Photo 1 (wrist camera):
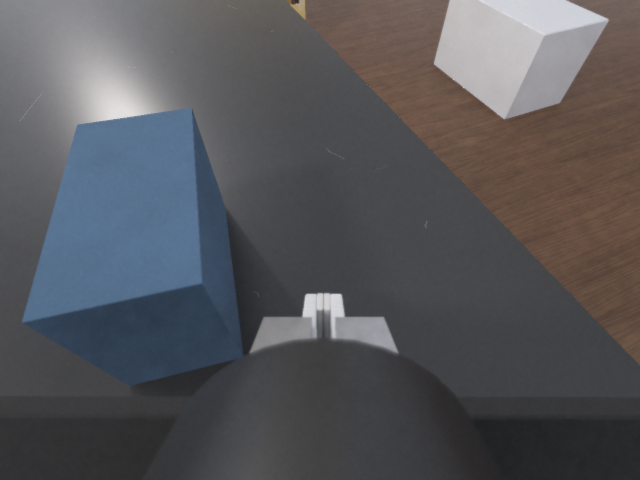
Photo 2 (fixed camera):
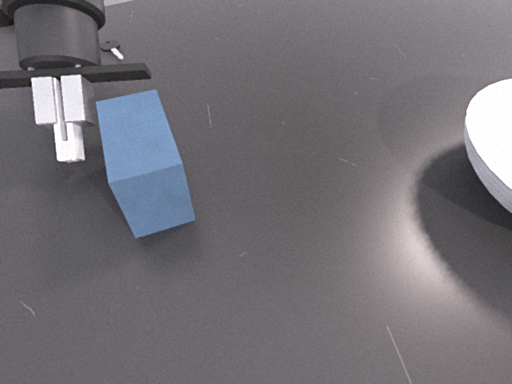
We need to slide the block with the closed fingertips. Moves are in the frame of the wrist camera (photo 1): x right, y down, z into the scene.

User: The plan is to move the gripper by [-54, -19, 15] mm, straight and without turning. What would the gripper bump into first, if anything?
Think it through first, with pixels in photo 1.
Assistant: Path of the gripper's tip: [323, 314] to [198, 261]
Height above the table: 14 mm to 14 mm
After 16 mm, a finger hits the block at [220, 318].
Answer: The block

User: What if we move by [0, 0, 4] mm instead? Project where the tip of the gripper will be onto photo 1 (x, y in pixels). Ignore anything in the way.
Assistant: [323, 311]

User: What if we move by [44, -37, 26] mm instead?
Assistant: [418, 222]

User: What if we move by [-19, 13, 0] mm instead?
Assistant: [275, 348]

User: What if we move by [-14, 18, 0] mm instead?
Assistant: [288, 359]
